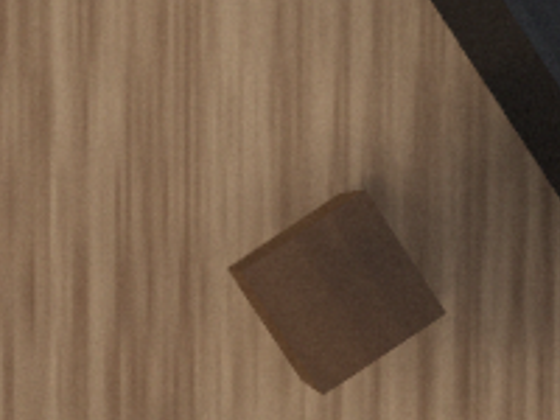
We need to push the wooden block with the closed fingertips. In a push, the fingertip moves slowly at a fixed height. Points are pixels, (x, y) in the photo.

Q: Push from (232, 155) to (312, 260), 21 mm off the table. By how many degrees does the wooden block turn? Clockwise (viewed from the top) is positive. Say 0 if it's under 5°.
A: 0

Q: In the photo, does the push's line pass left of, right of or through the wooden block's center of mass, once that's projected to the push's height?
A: Through it

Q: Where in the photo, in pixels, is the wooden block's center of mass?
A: (331, 289)

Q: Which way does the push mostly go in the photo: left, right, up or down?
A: down
